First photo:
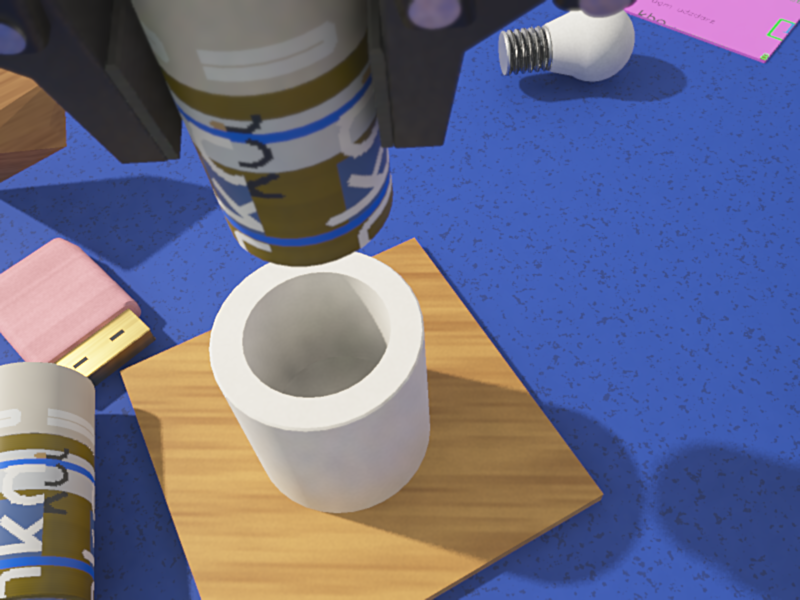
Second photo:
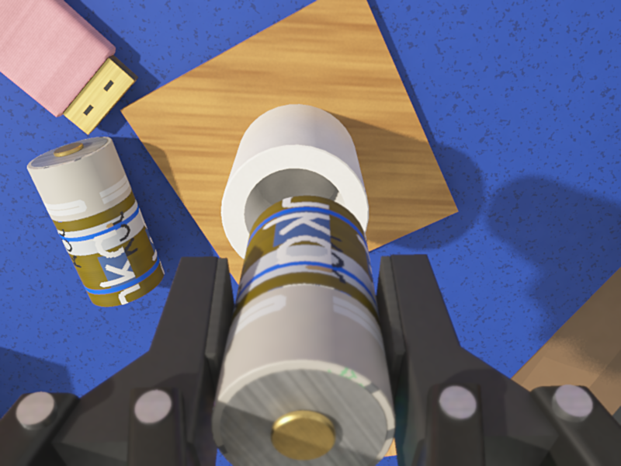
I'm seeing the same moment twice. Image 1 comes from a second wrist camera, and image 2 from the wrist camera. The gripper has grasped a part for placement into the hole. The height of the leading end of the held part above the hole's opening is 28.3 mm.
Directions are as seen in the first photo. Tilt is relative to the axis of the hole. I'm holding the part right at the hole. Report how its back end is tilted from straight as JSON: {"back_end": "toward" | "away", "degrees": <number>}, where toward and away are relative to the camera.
{"back_end": "toward", "degrees": 2.1}
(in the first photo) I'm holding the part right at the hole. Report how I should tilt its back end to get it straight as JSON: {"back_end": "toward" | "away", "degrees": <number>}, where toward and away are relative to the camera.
{"back_end": "away", "degrees": 2.1}
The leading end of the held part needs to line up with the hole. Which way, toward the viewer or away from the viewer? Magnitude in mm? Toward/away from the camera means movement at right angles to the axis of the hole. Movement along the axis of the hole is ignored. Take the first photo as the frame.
toward, 5 mm
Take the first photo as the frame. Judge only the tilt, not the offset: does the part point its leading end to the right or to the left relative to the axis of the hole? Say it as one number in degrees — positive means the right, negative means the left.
1.4
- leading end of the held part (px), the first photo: (310,200)
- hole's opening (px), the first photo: (316,331)
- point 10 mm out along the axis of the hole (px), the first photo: (307,299)
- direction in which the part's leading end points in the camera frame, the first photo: [0.07, 0.54, 0.84]
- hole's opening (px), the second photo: (295,216)
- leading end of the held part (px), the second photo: (307,248)
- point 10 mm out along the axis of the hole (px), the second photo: (294,233)
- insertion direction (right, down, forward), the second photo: [-0.01, -0.46, 0.89]
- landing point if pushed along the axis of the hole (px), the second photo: (307,196)
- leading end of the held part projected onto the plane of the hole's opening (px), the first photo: (334,304)
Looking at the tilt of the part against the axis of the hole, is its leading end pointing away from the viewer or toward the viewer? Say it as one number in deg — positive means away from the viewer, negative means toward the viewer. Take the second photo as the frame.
-2.4
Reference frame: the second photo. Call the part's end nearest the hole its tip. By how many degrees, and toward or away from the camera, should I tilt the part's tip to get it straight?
2.4 degrees, away from the camera.
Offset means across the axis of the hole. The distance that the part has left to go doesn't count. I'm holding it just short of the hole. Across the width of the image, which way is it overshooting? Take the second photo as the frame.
To the right.
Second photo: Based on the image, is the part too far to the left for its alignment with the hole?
No
